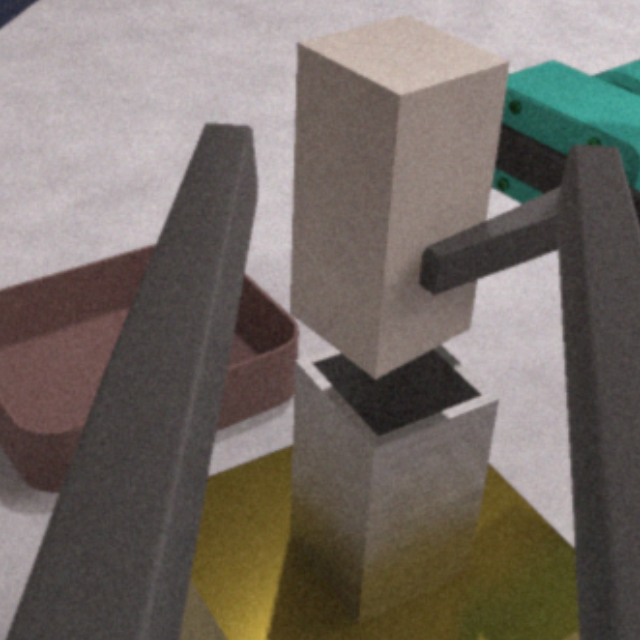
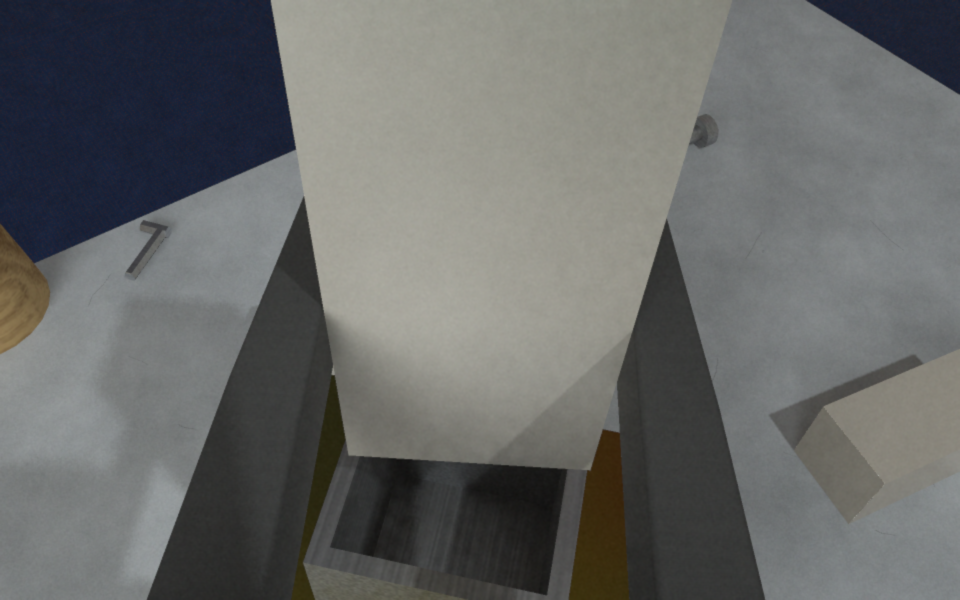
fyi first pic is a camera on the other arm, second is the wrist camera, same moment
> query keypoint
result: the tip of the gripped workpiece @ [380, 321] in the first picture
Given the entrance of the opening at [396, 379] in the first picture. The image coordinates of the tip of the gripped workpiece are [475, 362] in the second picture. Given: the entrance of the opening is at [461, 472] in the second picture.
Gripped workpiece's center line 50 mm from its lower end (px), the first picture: [392, 180]
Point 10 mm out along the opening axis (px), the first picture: [398, 355]
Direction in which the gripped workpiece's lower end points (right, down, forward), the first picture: [-0.08, 0.83, 0.55]
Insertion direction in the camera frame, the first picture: [-0.08, 0.83, 0.55]
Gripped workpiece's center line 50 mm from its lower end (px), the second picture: [488, 154]
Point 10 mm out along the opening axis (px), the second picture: [462, 447]
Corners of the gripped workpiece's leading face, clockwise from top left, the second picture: [377, 270], [583, 283], [590, 470], [348, 455]
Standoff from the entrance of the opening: 2.64 cm
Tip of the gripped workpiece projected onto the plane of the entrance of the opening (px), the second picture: [471, 435]
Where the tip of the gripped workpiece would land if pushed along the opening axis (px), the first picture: [374, 386]
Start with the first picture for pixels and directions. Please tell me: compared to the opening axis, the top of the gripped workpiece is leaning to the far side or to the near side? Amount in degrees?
0 deg
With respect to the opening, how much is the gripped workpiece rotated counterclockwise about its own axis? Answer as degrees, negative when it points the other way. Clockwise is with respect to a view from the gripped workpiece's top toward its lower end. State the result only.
9
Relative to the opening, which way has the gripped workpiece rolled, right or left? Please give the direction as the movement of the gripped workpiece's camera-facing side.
Right
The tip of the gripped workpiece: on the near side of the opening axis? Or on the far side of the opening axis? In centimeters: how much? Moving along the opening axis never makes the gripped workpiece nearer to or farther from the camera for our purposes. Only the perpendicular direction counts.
Near side, 0.50 cm
